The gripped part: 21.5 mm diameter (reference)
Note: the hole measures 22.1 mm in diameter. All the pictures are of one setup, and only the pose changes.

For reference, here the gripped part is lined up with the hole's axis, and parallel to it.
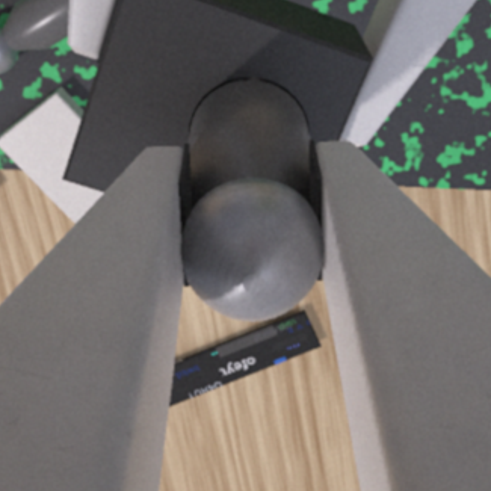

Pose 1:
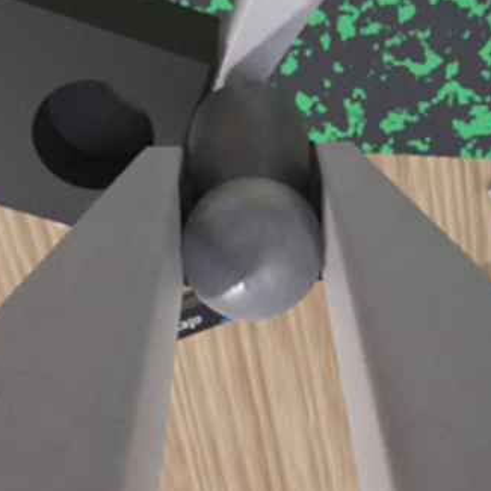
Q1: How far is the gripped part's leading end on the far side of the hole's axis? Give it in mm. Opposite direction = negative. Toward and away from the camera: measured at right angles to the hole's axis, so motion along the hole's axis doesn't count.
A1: -7
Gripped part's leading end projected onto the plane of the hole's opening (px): (249, 131)

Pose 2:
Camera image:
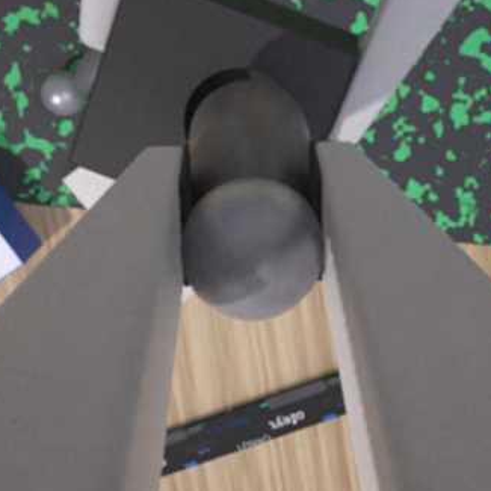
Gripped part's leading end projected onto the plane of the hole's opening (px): (255, 124)

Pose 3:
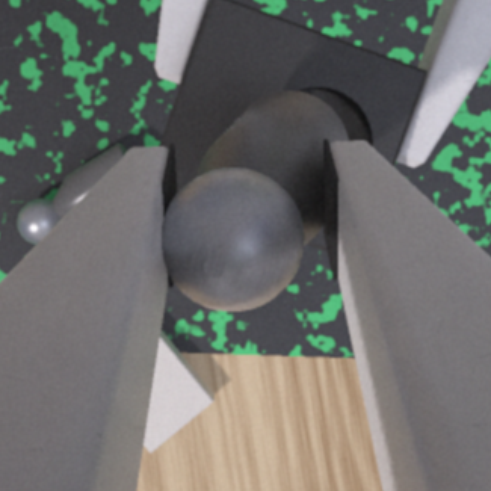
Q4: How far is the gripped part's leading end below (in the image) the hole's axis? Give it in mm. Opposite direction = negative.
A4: +1
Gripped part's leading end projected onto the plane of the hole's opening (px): (288, 145)

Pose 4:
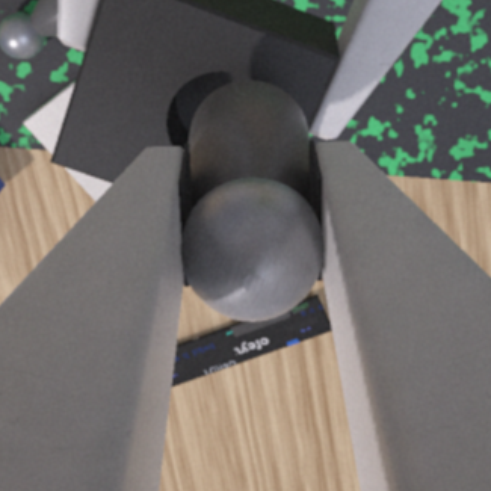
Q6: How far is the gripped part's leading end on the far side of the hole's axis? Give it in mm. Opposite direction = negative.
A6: -3
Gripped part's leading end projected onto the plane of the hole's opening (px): (252, 114)

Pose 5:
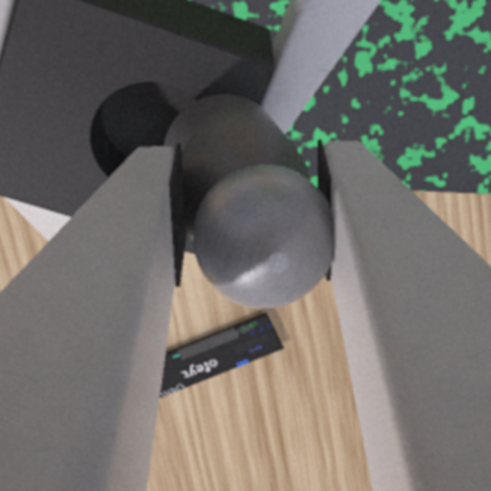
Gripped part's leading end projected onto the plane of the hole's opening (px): (223, 147)

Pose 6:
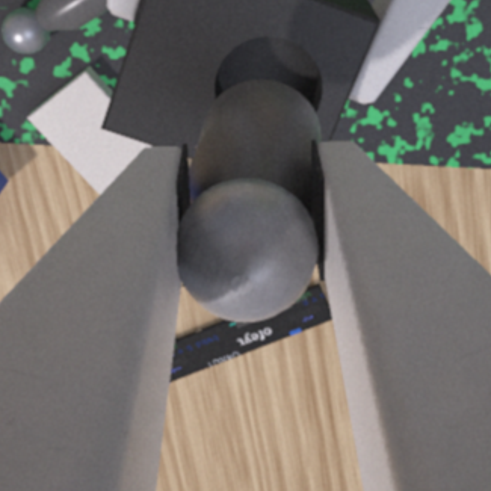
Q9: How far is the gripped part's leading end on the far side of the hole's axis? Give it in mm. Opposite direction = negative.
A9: +2
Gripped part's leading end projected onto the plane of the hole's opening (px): (261, 100)

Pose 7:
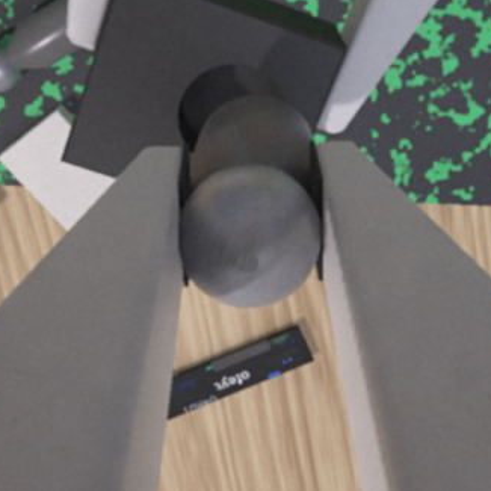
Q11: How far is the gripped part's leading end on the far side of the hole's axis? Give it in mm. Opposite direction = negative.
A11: +2
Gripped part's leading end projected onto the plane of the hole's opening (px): (255, 128)
